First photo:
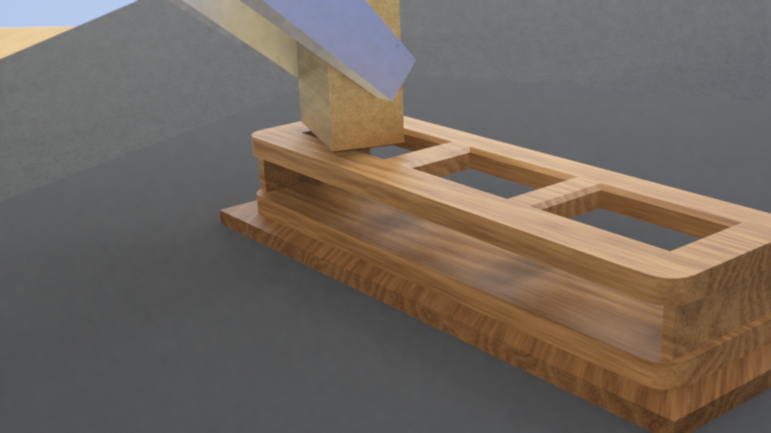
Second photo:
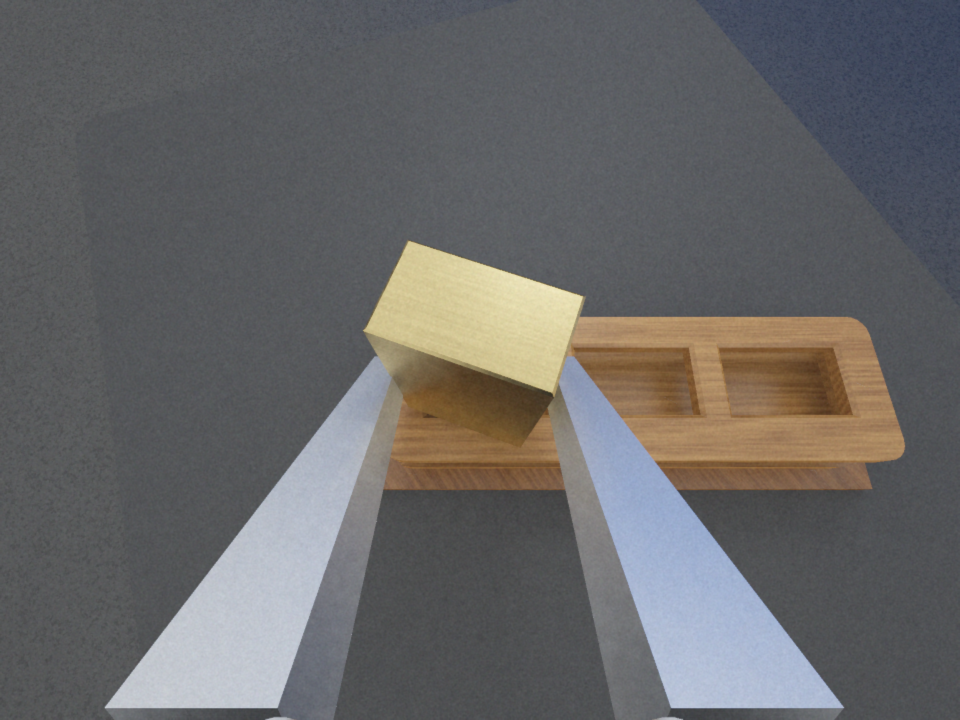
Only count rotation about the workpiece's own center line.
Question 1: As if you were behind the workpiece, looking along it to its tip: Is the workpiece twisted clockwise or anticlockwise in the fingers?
Clockwise
